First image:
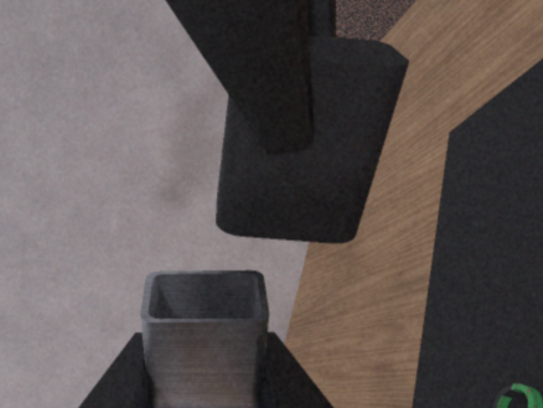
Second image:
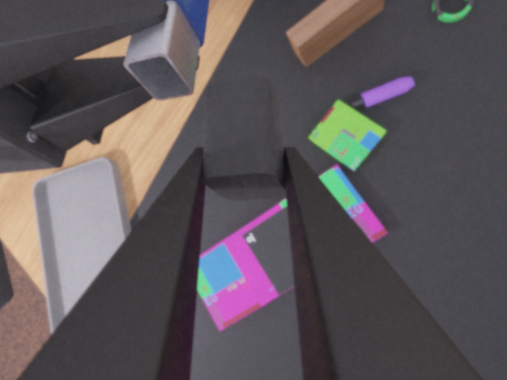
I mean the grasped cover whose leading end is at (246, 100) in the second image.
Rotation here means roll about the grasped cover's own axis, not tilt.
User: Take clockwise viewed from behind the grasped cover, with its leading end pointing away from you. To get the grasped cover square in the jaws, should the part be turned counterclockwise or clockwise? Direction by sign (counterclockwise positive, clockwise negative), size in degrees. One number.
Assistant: -16.0

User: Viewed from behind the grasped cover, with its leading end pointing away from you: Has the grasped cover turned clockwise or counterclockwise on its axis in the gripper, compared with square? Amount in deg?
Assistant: counterclockwise, 16.0°

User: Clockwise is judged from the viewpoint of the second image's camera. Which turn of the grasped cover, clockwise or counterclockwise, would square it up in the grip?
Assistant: clockwise
